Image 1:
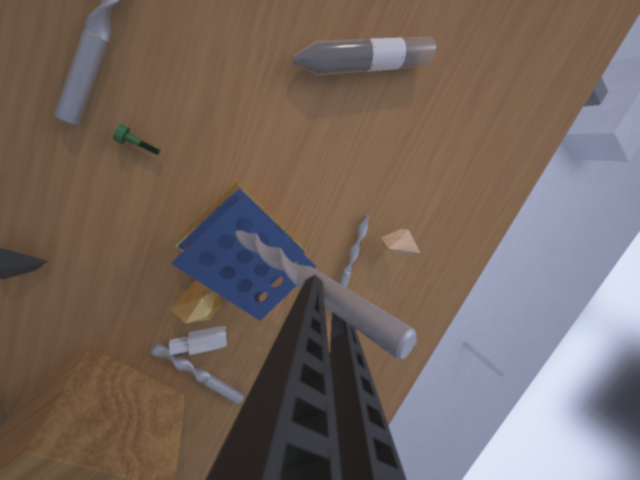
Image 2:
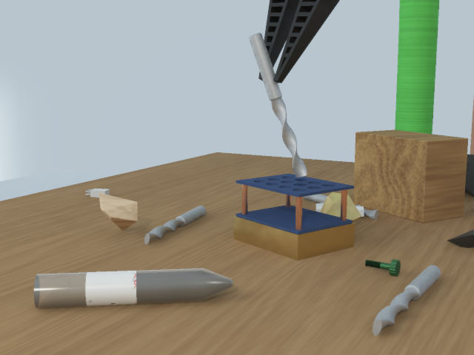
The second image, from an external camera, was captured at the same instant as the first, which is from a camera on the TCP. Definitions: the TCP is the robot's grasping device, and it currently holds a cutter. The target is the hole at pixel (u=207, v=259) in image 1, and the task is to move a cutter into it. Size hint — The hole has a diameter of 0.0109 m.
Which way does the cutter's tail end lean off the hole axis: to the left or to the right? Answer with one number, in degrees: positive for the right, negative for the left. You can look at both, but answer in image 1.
19

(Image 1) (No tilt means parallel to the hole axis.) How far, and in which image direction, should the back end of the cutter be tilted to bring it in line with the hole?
19° to the left

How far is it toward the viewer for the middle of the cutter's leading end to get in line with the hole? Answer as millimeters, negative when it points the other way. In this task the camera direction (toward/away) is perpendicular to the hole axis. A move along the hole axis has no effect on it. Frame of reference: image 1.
-19.1

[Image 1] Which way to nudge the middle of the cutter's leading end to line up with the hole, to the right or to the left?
left

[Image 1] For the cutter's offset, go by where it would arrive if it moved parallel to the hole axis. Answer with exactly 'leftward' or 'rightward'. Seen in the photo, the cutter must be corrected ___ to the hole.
leftward

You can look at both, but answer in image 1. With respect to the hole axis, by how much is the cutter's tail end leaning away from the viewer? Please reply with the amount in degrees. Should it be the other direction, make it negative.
0
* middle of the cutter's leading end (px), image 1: [242, 235]
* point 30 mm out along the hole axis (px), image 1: [206, 281]
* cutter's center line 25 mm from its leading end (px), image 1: [262, 248]
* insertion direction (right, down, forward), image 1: [-0.38, -0.35, 0.86]
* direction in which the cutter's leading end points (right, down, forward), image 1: [-0.67, -0.31, 0.68]
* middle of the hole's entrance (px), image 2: [328, 185]
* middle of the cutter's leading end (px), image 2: [301, 176]
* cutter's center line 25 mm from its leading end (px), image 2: [292, 146]
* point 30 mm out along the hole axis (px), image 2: [329, 149]
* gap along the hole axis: 10.6 mm
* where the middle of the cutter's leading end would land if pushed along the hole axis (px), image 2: [301, 189]
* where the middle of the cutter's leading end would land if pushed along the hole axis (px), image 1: [241, 229]
